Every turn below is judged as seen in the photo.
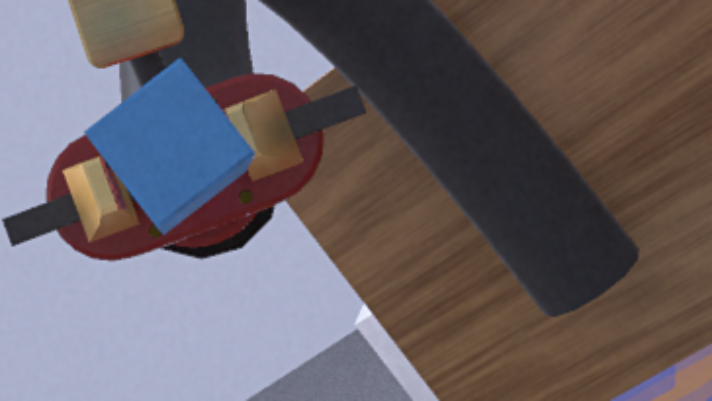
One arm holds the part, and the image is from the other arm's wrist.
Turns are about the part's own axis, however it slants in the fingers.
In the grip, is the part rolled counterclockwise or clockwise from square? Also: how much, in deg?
Counterclockwise, 17°
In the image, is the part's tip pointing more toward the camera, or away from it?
Toward
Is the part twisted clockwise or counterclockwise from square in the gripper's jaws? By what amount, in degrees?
Counterclockwise, 17°
